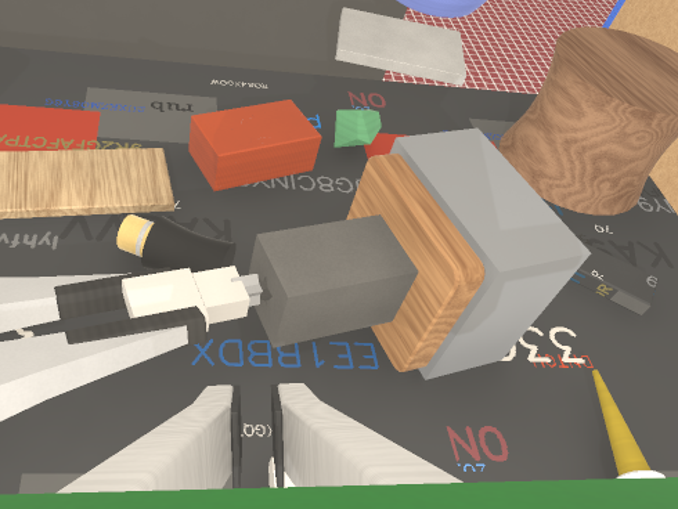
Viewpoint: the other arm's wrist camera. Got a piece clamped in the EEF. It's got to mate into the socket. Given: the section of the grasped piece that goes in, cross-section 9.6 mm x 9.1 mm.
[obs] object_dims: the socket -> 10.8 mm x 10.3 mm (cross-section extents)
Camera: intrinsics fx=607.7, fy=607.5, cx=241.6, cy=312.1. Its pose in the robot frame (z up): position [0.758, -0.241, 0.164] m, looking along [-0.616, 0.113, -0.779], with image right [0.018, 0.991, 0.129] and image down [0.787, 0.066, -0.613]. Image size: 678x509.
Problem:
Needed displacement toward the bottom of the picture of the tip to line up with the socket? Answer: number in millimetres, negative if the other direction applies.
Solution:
2

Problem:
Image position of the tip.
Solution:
(257, 287)

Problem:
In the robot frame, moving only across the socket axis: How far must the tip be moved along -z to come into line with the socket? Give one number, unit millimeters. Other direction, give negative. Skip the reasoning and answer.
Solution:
0

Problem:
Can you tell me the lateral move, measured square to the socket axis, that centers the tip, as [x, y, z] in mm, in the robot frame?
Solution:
[2.1, 0.7, 0.2]

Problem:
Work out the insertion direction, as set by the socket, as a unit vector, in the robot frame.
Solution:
[-0.32, 0.95, 0.00]

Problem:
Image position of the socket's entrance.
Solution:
(265, 292)

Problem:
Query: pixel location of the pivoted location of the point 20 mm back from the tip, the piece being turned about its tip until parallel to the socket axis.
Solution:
(193, 299)

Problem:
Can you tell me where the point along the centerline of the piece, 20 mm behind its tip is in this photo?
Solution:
(193, 299)

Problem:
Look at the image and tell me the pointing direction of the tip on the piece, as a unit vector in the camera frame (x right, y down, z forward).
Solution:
[0.93, -0.19, 0.30]

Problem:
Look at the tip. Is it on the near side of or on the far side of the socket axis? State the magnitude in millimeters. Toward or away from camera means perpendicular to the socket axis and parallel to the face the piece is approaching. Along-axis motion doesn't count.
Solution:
2 mm to the far side

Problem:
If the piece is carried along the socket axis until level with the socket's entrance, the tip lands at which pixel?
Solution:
(262, 286)

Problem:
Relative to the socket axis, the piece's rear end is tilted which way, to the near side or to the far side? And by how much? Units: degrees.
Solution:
0°

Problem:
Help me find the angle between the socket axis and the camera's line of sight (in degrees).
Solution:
70

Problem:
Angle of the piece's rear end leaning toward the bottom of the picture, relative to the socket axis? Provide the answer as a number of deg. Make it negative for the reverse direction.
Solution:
0
